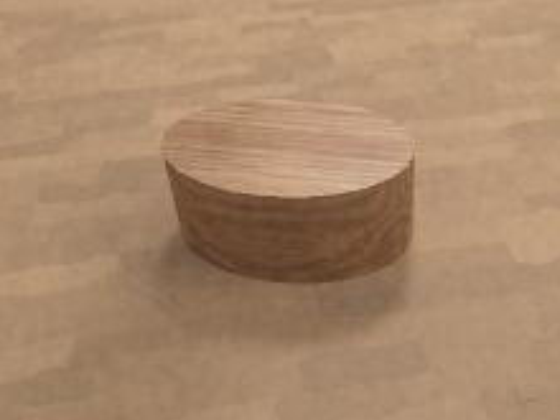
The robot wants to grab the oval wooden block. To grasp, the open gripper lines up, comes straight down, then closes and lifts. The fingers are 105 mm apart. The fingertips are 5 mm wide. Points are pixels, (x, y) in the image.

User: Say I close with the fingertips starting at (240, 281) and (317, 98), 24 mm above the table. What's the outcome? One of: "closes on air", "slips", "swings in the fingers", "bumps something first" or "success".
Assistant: success
